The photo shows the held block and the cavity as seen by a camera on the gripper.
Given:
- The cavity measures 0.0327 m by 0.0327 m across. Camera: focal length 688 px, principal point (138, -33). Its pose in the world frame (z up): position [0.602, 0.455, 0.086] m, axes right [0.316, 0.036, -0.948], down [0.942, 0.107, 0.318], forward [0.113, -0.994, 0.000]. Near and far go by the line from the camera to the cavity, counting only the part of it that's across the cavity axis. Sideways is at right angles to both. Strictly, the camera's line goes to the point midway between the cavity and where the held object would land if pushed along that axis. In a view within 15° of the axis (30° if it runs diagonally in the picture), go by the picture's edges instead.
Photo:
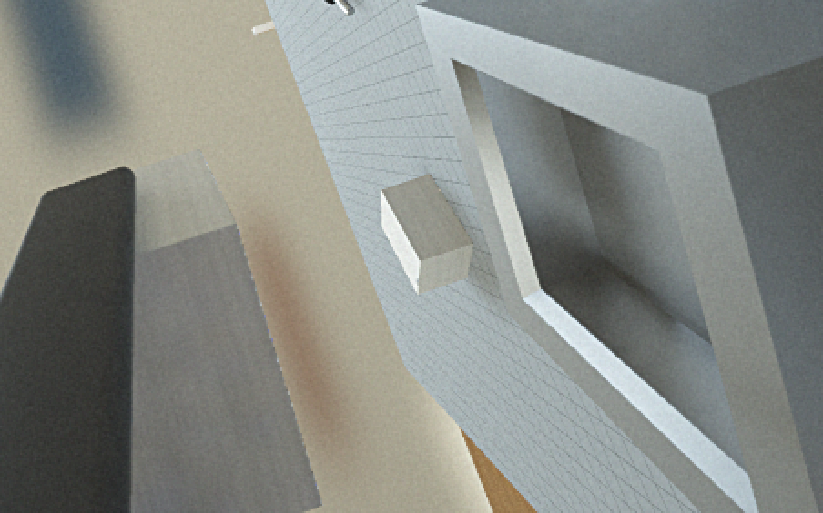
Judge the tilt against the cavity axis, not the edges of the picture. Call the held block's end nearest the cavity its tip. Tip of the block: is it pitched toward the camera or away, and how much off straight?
Away, 3°

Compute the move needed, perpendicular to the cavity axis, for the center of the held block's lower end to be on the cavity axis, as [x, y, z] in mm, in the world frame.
[0.1, 9.5, 0.0]

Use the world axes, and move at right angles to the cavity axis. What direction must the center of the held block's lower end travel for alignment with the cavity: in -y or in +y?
+y

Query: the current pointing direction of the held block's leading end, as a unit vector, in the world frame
[0.03, -0.03, -1.00]

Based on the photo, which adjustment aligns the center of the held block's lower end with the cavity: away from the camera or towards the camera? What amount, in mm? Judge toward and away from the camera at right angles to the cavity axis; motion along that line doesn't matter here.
Towards, 7.8 mm

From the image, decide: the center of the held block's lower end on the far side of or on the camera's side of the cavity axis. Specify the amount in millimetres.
Far side, 7.8 mm

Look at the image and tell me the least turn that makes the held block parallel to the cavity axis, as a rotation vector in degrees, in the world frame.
[2, 2, 0]

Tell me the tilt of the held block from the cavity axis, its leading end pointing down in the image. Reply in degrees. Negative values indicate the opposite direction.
0

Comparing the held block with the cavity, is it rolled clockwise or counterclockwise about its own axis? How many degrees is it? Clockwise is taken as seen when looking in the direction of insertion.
Counterclockwise, 5°

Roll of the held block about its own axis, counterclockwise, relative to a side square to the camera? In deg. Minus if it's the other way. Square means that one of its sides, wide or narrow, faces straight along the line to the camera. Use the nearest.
-27

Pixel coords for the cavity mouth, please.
(573, 242)

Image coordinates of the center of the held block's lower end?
(250, 295)

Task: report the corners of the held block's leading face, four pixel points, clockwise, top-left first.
(199, 148), (236, 223), (323, 505), (260, 346)

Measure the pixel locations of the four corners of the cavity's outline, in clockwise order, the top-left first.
(461, 74), (646, 162), (737, 490), (527, 293)

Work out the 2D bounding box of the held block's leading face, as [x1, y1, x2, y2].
[199, 148, 323, 505]

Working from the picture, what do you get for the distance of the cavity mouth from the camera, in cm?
9.8 cm

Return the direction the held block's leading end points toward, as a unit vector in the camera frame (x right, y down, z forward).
[0.96, -0.29, 0.04]

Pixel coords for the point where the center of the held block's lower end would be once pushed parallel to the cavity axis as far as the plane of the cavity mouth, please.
(523, 204)
